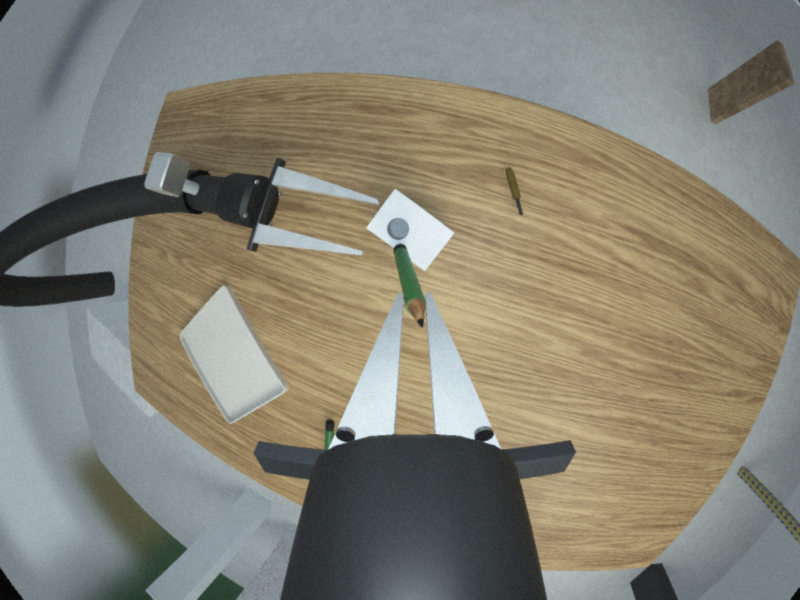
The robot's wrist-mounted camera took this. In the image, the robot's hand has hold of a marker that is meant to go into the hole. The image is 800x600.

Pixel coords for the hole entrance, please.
(398, 228)
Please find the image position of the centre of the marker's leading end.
(400, 249)
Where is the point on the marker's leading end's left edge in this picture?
(394, 250)
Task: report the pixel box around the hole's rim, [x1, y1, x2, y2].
[386, 217, 409, 239]
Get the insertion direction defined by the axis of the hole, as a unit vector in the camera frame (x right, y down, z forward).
[0.05, -0.25, 0.97]
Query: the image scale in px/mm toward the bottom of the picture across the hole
1.1
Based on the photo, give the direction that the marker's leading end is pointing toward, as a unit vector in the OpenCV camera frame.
[-0.11, -0.44, 0.89]
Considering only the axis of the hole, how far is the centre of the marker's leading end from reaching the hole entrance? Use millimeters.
Unclear when looking along the axis: probably 2 to 30 mm. A look from the side would help.
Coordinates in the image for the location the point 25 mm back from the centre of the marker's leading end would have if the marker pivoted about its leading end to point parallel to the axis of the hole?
(397, 252)
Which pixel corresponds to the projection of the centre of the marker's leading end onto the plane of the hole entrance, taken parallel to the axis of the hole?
(400, 249)
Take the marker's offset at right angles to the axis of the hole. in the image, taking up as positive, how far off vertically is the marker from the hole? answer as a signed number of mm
-18 mm
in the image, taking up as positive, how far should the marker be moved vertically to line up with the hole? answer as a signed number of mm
+18 mm
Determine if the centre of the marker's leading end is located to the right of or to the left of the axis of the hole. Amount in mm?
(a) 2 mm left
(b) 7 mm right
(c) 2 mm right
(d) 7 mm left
c
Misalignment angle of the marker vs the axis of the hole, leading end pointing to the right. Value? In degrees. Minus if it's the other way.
-9
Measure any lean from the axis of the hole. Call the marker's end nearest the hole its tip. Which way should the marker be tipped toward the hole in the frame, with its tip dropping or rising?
dropping
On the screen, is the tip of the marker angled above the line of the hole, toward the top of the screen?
Yes
